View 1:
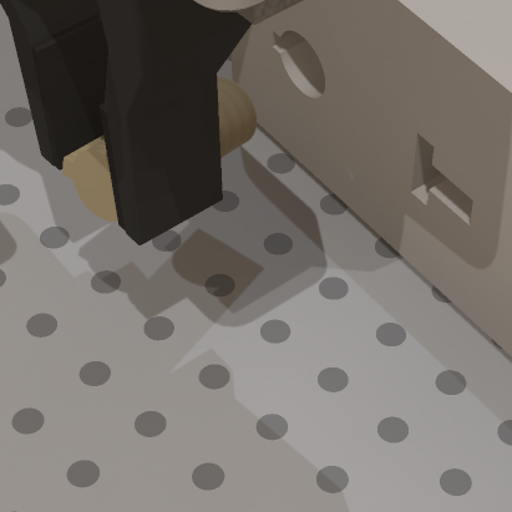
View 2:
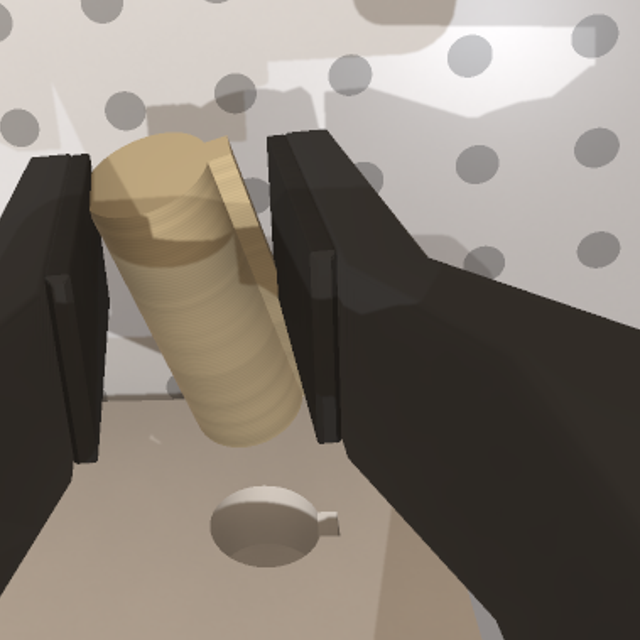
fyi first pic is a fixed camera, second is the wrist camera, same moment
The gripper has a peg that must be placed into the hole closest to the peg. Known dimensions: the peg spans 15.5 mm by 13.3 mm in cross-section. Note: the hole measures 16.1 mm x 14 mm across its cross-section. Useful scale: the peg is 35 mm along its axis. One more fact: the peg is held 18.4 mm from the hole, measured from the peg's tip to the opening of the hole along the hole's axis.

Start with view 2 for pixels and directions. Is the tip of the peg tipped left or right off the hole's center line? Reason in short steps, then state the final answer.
Tip at [248, 400]
30 mm back along its center line: [162, 212]
If it were straight, that would be at [231, 168]
The difference has a component of 69.4 px left
At about 9.56 px/mm, that's 69.4 / 9.56 = 7.3 mm
Its tail end leans asin(7.3 / 30) = 14° that way, so its tip points right
=> Right
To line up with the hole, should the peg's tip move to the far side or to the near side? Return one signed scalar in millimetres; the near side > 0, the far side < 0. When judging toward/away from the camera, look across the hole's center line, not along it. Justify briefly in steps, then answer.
View 2: tip at [248, 400], hole at [265, 524]
View 1: tip at [228, 111], hole at [302, 64]
Let g be the gap along the axis, d the offset away from view 2's camera, and s the offset to the right in view 2
s ≈ -1.0 mm
In view 2 it looks 13.8 mm out along the axis: 0.73 g + 0.69 d = 13.8
In view 1 it looks 1.2 mm across the axis (down is positive): 0.66 d - 0.75 s = 1.2
Solving: g = 18.3 mm, d = 0.7 mm
=> 0.7
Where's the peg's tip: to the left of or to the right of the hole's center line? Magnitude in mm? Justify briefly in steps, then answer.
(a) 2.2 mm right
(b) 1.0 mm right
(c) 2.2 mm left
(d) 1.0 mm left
Tip at [248, 400], hole at [265, 524]
Gap along the axis ≈ 18.4 mm
Pushed straight in, it lands at [257, 520]
Its miss has a component of 7.7 px left
Scale that way ≈ 7.93 px/mm
Offset = 7.7 / 7.93 = 1.0 mm
=> d
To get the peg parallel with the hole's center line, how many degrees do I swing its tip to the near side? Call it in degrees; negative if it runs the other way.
13
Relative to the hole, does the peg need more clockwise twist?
Yes.
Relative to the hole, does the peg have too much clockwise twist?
No.
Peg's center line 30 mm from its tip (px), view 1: [121, 174]
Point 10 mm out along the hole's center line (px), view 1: [260, 86]
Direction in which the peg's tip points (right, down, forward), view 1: [0.56, -0.46, 0.69]
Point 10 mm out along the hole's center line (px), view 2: [260, 460]
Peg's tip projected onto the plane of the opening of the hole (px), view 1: [305, 69]
